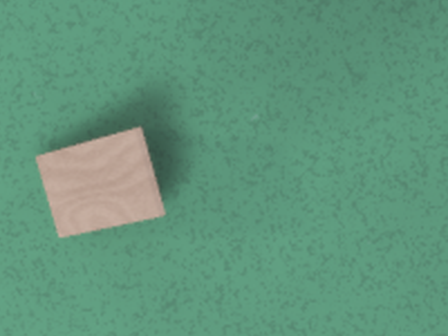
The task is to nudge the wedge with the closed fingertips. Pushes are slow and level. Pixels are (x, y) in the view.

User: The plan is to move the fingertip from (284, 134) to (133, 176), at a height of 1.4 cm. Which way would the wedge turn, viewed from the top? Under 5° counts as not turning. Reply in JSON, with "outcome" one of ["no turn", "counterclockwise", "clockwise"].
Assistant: {"outcome": "no turn"}

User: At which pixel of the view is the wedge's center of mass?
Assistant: (112, 180)

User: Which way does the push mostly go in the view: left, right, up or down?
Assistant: left
